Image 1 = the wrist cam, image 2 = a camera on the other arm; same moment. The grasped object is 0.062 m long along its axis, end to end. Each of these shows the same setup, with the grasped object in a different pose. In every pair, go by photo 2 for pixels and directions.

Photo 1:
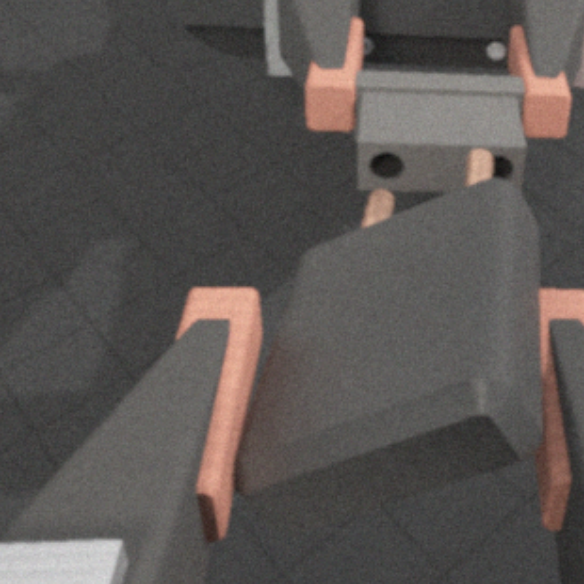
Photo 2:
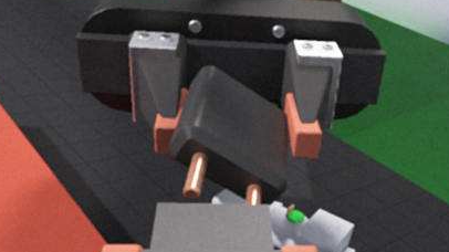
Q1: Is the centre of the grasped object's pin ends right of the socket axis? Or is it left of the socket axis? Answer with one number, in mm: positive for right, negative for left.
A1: +2

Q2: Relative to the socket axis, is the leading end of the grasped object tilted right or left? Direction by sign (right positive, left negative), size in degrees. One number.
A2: -6

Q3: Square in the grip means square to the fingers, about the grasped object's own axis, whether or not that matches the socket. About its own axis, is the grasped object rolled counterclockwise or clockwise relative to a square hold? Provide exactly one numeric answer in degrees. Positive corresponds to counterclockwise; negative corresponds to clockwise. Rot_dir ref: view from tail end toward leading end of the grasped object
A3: +31

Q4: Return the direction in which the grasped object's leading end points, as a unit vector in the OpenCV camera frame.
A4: [-0.01, 0.58, -0.82]

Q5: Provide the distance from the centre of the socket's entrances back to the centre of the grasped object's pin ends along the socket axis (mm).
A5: 3 mm

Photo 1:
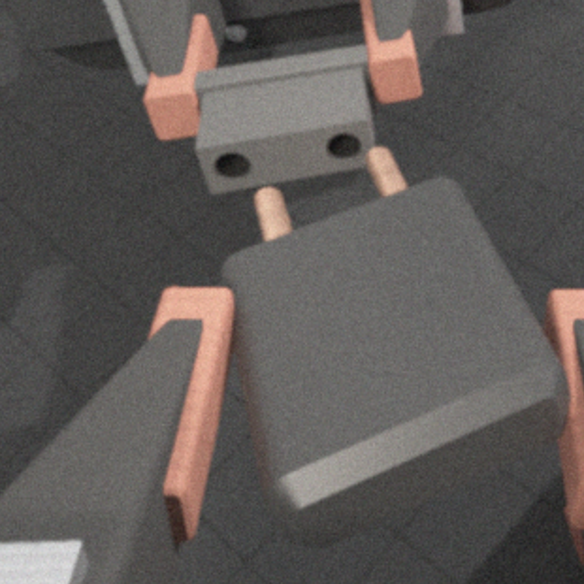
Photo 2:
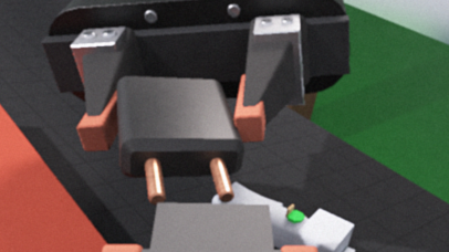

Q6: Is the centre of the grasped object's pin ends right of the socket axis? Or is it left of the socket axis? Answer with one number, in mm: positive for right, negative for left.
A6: -6

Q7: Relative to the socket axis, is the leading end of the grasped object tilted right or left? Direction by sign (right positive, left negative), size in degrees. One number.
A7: +11

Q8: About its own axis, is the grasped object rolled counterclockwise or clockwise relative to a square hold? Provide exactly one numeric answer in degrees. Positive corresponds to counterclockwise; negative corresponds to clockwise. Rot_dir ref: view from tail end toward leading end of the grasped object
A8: +15

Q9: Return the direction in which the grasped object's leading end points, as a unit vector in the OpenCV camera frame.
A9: [0.27, 0.57, -0.77]

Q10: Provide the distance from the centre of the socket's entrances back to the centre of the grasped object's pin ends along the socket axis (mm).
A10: 8 mm
